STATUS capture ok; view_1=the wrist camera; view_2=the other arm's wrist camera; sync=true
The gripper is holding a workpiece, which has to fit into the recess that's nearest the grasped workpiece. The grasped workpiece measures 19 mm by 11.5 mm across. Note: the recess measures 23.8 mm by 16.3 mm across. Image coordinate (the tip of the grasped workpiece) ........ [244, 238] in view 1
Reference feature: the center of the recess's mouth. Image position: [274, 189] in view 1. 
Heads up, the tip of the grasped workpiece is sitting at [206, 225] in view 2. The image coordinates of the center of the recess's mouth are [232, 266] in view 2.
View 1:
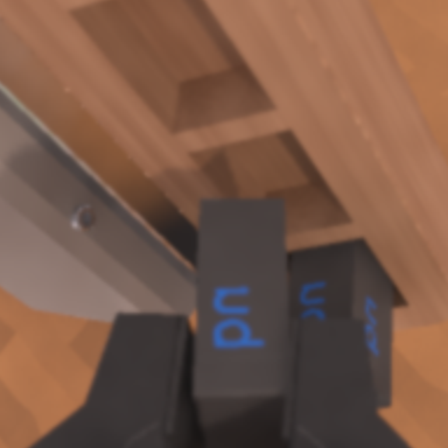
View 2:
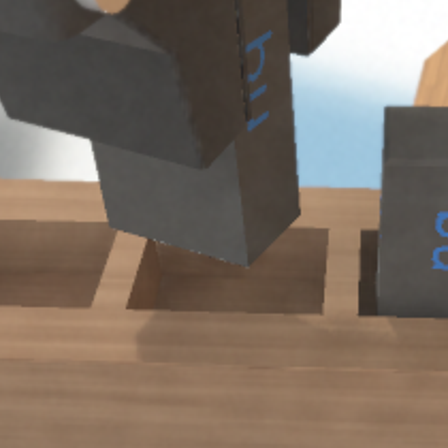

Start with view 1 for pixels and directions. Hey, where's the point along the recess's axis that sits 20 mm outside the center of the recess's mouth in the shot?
[264, 306]
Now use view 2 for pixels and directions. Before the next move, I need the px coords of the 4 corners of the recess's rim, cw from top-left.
[152, 223], [329, 228], [322, 315], [125, 309]
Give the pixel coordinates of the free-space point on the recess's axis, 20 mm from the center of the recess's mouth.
[217, 133]
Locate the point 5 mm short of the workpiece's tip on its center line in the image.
[200, 188]
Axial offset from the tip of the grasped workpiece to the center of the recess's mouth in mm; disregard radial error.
9.3 mm
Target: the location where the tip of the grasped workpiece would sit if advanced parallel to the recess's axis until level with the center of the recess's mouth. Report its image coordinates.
[213, 283]
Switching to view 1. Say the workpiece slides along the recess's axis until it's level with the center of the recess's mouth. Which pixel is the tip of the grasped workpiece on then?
[250, 186]
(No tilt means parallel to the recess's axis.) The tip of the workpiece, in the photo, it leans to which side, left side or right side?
left
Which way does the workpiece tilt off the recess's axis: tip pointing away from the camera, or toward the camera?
Away
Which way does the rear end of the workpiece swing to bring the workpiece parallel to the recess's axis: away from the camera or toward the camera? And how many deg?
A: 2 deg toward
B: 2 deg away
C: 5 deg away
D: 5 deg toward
C
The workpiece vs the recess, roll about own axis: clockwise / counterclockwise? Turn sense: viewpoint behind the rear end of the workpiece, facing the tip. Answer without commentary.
Clockwise
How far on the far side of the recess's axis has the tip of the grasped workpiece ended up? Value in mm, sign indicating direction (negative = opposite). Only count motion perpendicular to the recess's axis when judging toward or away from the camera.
-0.1
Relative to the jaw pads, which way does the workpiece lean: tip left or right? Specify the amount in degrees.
6 deg left
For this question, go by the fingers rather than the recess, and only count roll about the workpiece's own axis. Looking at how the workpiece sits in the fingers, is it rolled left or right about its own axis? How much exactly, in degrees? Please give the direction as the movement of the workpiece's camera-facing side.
4 deg right
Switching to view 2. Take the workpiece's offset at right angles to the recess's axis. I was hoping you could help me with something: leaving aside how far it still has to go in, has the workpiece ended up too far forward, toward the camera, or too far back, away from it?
forward
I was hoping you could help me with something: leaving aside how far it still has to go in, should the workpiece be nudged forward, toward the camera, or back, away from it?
back
